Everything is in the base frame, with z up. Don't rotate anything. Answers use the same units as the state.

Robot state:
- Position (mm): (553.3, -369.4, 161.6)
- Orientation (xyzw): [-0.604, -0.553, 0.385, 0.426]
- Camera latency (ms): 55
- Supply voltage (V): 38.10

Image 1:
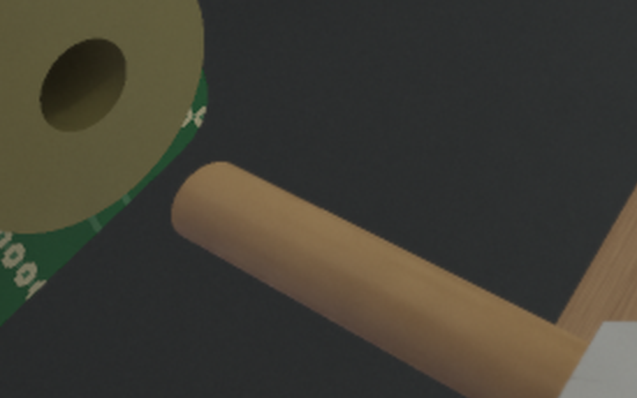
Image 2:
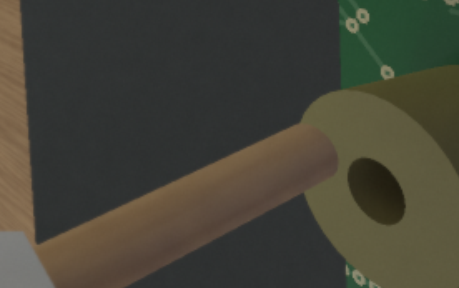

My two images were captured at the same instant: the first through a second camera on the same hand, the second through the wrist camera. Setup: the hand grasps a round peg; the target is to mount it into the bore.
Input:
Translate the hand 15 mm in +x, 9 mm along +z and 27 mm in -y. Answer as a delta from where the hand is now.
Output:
(15.0, -27.0, 9.0)

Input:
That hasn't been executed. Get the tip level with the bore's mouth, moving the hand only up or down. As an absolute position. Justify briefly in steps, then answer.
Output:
Now at (553.3, -369.4, 161.6)
Move by (0.0, 0.0, -8.1)
x: 553.3 + 0.0 = 553.3
y: -369.4 + 0.0 = -369.4
z: 161.6 - 8.1 = 153.5
So: (553.3, -369.4, 153.5)
